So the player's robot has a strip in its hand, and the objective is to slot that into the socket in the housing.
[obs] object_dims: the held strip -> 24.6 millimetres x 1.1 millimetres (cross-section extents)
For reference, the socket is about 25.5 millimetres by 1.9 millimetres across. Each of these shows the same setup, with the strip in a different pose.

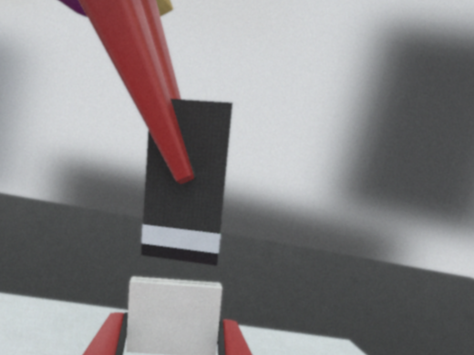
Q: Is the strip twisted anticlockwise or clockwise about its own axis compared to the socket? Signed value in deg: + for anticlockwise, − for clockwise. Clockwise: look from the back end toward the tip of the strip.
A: -14
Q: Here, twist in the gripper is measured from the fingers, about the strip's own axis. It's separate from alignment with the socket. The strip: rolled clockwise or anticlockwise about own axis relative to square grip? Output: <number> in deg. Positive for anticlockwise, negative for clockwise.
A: 0
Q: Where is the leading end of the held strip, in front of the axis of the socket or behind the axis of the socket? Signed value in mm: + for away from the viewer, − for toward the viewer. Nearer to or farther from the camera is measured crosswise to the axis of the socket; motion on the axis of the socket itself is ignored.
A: -2
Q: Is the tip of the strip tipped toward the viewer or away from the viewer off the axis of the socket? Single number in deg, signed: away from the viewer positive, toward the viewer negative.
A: +4
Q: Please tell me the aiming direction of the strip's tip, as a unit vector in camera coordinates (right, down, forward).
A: [-0.07, 0.97, 0.24]

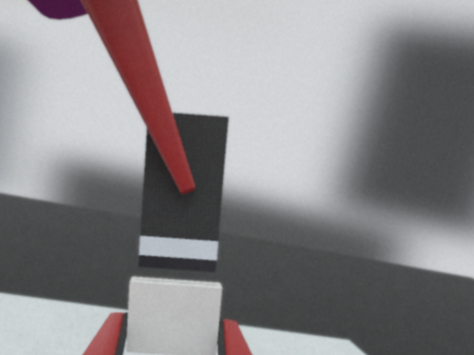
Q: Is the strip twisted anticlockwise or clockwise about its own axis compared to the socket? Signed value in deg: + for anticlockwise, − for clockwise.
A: 0
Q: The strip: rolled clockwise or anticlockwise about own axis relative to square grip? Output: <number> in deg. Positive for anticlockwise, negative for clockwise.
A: 0
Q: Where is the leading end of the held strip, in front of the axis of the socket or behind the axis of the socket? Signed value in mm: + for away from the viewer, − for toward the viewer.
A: 0
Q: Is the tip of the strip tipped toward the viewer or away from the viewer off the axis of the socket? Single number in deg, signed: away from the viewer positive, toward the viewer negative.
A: 0
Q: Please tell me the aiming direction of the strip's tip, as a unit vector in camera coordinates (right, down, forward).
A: [-0.07, 0.98, 0.18]

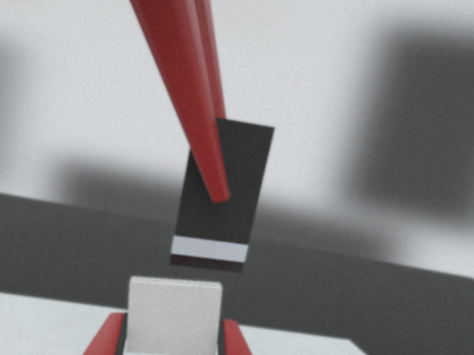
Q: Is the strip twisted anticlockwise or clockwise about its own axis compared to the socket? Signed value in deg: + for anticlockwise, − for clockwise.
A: +8
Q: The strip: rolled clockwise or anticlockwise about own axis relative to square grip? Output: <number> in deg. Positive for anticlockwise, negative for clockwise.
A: +21
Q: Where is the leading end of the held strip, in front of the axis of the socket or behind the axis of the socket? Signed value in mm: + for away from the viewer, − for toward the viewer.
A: +6
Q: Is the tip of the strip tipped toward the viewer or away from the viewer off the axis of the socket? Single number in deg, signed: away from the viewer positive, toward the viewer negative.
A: +9
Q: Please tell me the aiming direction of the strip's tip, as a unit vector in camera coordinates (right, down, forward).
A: [-0.17, 0.93, 0.33]

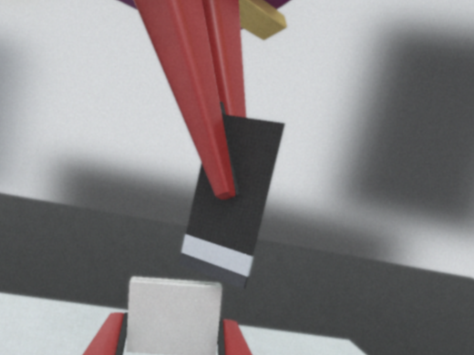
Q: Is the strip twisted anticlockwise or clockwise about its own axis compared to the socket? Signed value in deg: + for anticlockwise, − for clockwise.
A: -37
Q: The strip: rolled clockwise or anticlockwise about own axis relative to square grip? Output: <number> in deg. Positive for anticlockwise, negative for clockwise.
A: 0
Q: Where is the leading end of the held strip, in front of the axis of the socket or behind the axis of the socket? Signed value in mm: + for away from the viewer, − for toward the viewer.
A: -5
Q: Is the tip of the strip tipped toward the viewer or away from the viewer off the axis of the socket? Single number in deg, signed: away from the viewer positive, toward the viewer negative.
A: 0
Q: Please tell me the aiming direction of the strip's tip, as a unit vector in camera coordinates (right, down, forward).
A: [-0.21, 0.96, 0.19]

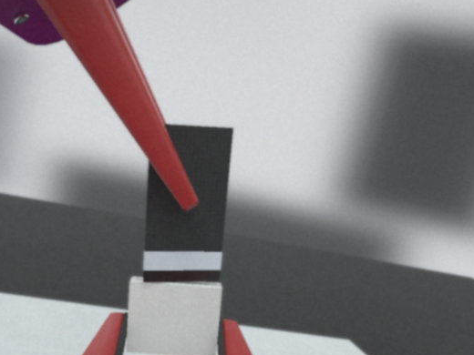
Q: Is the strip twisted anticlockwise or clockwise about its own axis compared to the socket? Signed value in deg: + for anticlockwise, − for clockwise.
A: +12
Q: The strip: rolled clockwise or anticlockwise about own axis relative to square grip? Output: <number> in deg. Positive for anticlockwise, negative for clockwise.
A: +14
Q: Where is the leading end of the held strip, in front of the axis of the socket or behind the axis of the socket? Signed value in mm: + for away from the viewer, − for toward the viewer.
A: -1
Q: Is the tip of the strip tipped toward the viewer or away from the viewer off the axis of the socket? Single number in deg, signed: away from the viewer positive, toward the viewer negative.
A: +7
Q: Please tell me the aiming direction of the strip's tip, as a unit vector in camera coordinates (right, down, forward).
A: [-0.07, 0.95, 0.30]

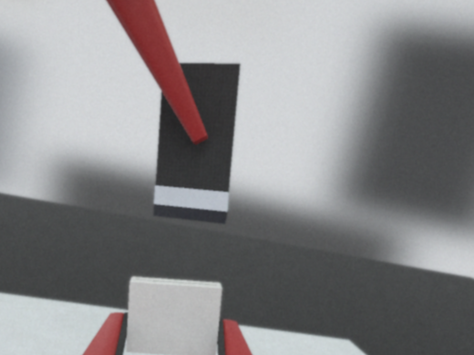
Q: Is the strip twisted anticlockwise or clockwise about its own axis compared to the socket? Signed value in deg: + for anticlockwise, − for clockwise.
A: -19
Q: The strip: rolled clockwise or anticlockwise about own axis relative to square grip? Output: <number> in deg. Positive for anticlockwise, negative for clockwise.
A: -19
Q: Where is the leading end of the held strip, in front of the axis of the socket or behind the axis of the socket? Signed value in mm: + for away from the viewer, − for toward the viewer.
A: +5
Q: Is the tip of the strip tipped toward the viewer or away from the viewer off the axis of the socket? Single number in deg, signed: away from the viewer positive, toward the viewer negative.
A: 0
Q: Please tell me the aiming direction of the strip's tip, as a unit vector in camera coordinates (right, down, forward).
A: [-0.07, 0.98, 0.18]

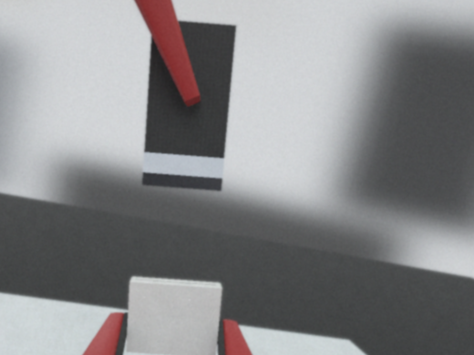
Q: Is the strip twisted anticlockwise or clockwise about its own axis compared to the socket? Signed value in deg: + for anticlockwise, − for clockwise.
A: 0
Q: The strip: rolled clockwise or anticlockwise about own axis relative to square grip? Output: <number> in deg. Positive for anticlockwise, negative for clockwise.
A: +3
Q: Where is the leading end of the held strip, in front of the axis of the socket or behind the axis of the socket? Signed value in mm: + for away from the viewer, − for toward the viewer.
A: 0
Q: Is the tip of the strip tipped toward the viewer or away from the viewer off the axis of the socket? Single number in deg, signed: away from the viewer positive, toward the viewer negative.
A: 0
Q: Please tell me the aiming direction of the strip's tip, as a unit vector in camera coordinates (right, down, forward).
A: [-0.08, 0.98, 0.18]

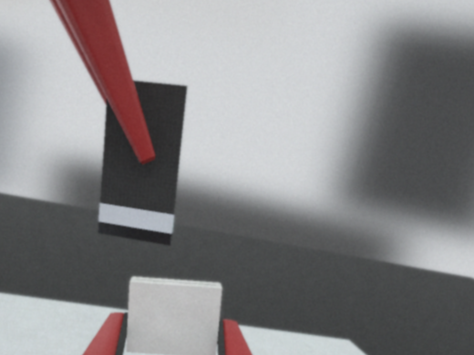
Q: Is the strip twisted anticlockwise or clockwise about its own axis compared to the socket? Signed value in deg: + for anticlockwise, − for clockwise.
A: -14
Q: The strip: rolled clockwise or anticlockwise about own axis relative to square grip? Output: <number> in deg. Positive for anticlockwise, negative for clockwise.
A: -25
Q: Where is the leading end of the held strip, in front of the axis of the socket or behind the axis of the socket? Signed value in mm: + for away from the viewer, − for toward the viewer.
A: +4
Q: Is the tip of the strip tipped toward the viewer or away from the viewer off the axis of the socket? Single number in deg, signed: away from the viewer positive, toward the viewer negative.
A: +6
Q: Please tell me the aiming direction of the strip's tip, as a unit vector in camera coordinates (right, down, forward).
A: [-0.11, 0.96, 0.27]
